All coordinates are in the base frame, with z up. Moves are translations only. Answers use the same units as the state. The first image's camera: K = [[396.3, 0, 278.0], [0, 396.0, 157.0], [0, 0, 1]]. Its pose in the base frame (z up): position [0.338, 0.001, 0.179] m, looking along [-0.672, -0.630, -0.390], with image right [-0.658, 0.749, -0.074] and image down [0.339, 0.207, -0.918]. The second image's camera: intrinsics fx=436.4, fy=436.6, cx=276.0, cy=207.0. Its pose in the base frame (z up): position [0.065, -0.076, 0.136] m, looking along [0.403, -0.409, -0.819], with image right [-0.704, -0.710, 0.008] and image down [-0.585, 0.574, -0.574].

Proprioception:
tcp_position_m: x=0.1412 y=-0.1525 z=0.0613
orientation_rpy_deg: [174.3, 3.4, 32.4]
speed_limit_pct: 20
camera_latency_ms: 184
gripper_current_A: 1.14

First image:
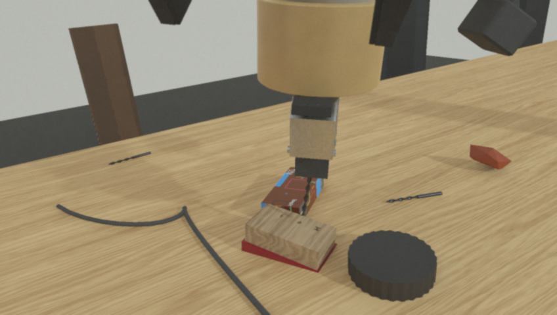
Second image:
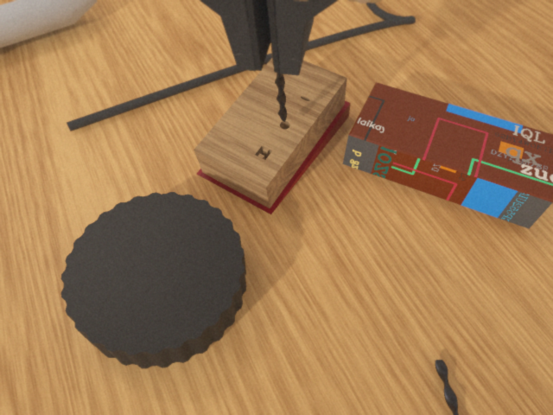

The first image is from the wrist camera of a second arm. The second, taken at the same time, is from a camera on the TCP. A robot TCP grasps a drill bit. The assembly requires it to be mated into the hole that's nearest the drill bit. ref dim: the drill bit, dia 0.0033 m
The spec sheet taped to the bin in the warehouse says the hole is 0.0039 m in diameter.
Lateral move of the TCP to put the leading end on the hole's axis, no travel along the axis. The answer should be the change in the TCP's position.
x=0.0013 y=-0.0020 z=0.0003
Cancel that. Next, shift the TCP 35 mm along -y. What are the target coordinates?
x=0.1412 y=-0.1875 z=0.0613
